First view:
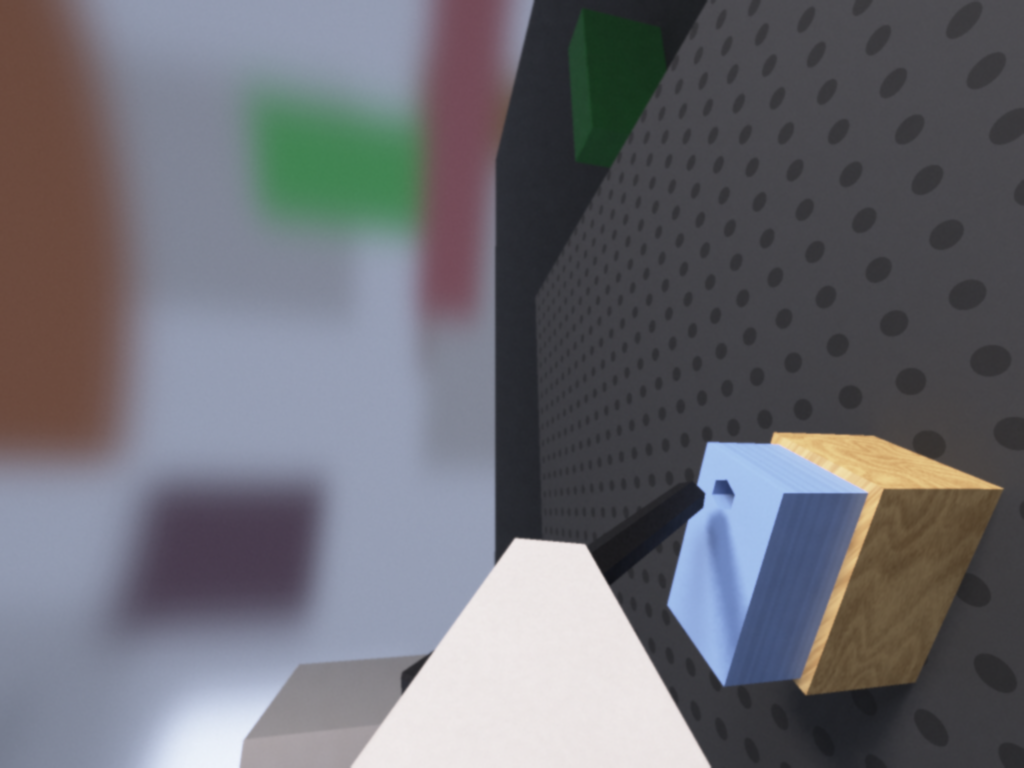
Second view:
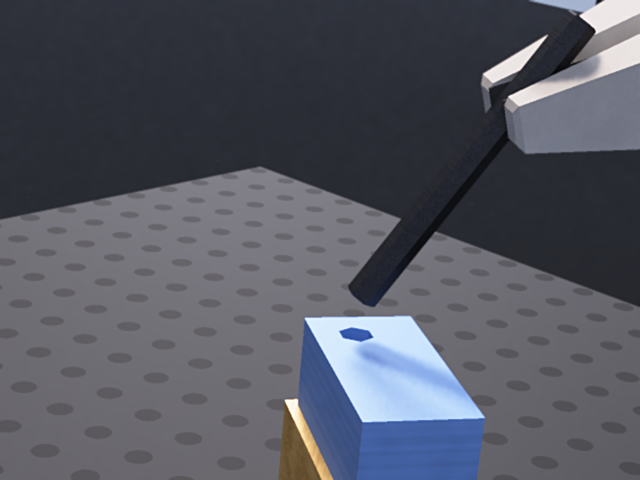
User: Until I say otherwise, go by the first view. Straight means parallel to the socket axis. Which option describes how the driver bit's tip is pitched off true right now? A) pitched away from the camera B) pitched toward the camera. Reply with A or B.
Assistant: A
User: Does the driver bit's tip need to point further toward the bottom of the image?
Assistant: Yes
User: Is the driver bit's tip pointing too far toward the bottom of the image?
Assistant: No
